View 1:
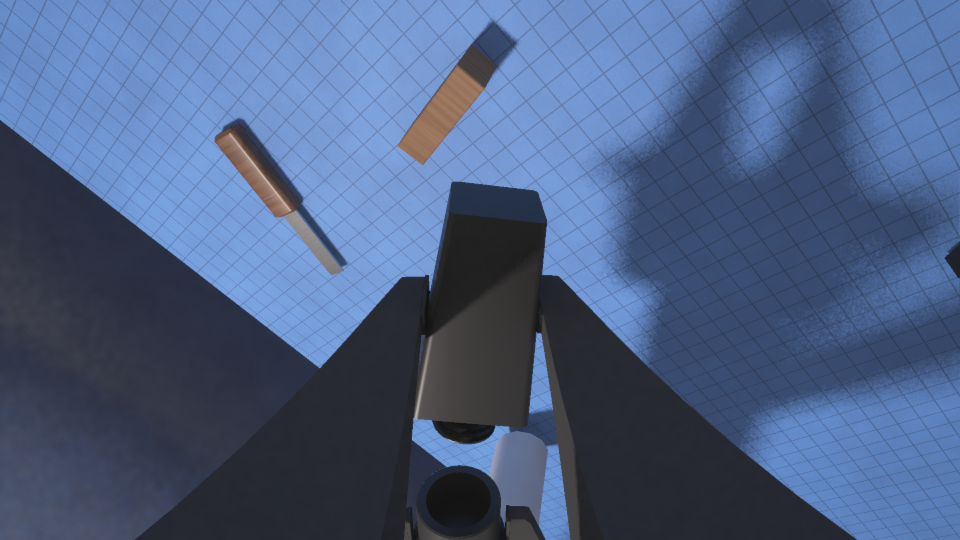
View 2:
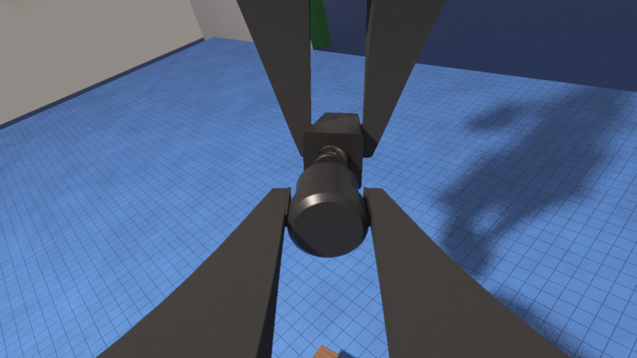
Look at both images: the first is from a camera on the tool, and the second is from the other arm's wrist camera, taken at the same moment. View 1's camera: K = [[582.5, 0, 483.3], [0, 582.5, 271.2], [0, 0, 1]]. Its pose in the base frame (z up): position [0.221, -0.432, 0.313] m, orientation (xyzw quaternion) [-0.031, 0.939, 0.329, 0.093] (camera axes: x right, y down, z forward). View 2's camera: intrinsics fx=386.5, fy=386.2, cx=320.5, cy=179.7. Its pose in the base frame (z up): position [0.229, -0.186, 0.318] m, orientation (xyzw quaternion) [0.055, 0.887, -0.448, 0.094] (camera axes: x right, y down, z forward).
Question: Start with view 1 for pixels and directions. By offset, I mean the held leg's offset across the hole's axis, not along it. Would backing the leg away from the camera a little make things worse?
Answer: Yes
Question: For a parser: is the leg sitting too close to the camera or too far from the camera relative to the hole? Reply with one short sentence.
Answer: It is too far from the camera.
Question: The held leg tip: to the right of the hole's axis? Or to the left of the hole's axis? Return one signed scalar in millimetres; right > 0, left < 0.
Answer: +1.7
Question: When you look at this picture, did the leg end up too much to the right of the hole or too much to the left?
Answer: right
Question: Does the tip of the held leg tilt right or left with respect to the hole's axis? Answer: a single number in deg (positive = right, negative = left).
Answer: -7
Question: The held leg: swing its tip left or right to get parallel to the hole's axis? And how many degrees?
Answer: Right, 7°
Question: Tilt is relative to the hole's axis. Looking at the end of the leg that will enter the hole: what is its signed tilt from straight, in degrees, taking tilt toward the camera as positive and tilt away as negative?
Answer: 5°
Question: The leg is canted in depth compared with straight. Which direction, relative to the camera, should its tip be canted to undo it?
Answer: Away from the camera
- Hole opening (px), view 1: (458, 499)
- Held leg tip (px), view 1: (463, 423)
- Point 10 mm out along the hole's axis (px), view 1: (457, 473)
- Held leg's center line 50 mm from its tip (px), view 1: (491, 236)
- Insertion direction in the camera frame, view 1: [-0.01, 0.84, 0.54]
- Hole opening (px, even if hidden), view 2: (326, 188)
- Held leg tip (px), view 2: (330, 172)
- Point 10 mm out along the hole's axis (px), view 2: (326, 174)
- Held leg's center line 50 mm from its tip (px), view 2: (339, 134)
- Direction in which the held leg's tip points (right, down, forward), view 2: [-0.12, 0.42, -0.90]
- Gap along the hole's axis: 21.8 mm
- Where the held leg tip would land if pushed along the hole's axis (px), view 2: (331, 201)
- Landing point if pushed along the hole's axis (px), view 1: (464, 480)
